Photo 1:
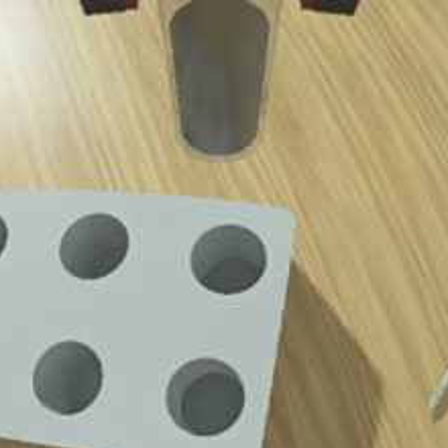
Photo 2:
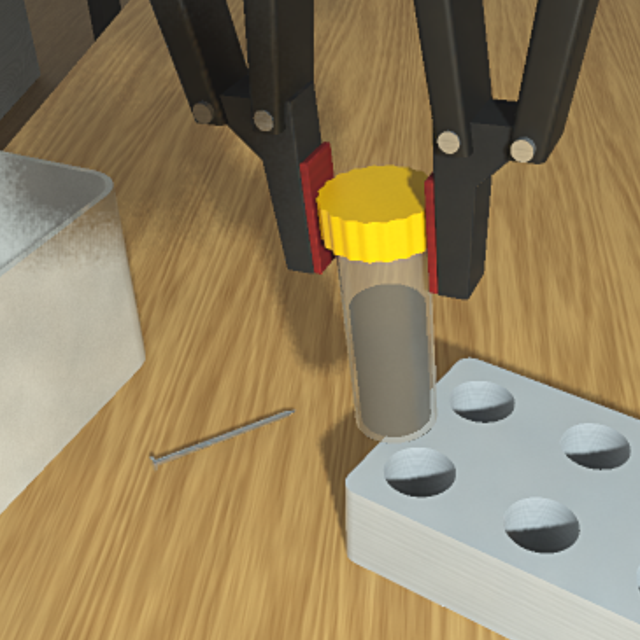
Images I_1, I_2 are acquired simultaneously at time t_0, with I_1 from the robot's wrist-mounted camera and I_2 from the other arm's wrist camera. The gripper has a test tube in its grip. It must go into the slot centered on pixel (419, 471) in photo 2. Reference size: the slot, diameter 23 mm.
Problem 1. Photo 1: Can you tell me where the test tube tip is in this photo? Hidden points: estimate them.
(219, 129)

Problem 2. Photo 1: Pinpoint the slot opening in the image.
(228, 258)

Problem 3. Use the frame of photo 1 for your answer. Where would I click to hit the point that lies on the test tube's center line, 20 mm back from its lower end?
(219, 78)

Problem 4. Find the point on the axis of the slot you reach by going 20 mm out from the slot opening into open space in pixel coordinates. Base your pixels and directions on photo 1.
(223, 232)

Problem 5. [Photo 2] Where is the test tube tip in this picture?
(396, 418)

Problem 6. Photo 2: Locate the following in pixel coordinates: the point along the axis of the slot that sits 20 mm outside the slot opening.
(422, 423)

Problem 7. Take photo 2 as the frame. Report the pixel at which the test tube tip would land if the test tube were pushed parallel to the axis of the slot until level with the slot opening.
(393, 515)

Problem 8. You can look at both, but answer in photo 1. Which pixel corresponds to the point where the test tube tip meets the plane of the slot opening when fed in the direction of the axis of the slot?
(229, 196)

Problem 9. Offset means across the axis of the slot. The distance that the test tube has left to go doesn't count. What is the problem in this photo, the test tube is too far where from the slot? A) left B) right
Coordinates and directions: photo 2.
A

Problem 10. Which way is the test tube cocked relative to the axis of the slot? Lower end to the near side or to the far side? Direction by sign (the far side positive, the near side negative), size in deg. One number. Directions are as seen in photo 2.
+1

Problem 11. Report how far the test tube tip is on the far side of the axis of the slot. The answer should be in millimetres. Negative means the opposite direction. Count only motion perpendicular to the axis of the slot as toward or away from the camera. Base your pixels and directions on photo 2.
-19.8

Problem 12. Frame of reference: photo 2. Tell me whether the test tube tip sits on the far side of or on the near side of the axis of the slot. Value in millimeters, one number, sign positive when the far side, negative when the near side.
-19.8

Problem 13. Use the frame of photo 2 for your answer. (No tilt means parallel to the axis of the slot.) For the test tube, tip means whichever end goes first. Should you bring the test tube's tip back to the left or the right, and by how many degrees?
The left, 5°

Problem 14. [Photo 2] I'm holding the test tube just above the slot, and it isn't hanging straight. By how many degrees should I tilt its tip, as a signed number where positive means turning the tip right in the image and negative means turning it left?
-5°
